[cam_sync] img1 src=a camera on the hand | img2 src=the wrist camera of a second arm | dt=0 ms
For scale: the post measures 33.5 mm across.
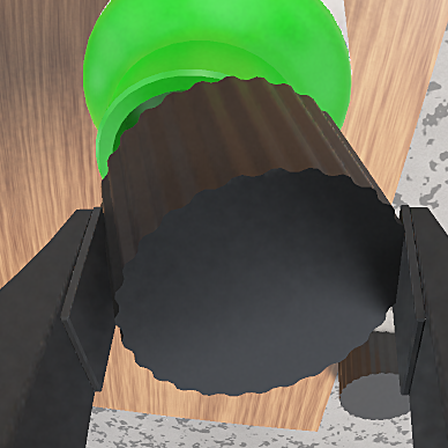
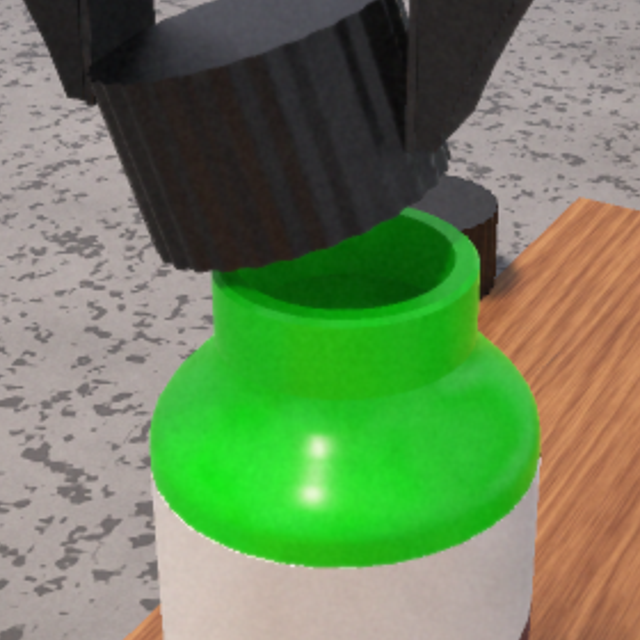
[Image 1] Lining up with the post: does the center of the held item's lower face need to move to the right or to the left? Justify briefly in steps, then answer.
Leading end at (227, 191), post at (196, 165)
Gap along the axis ≈ 6.9 mm
Pushed straight on, it lands at (231, 164)
Its miss has a component of 34.1 px to the right
Scale that way ≈ 6.31 px/mm
Offset = 34.1 / 6.31 = 5.4 mm
Answer: Left
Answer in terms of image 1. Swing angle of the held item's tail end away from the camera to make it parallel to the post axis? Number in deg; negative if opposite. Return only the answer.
6
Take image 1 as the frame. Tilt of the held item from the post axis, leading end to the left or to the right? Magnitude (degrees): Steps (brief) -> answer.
Leading end at (227, 191)
20 mm back along its center line: (261, 280)
If it were straight, that would be at (212, 289)
The difference has a component of 45.5 px to the right
At about 7.81 px/mm, that's 45.5 / 7.81 = 5.8 mm
Its tail end leans asin(5.8 / 20) = 17° that way, so its leading end points to the left
Answer: Left, 17 degrees
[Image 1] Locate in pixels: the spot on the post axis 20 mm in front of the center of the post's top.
(178, 251)
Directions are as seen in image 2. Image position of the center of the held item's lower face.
(304, 198)
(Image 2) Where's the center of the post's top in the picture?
(346, 255)
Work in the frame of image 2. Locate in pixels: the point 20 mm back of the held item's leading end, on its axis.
(251, 48)
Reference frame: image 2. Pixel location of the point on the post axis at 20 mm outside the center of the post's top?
(345, 106)
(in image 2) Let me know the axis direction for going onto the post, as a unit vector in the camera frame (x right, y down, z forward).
[-0.04, 0.90, 0.43]
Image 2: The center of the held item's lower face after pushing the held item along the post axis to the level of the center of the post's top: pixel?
(305, 248)
